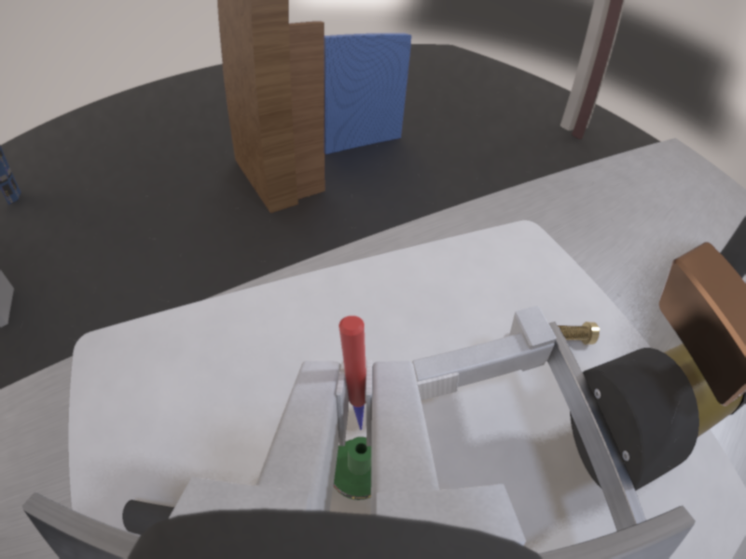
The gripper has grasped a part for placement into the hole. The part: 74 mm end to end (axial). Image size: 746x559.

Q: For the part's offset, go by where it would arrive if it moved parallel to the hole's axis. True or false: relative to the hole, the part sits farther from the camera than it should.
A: True

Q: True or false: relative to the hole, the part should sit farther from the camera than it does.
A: False

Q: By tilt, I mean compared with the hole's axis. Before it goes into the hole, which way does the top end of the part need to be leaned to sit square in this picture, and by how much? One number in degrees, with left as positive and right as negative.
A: -4°

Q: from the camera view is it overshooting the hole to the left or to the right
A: to the left

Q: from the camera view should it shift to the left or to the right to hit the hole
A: to the right
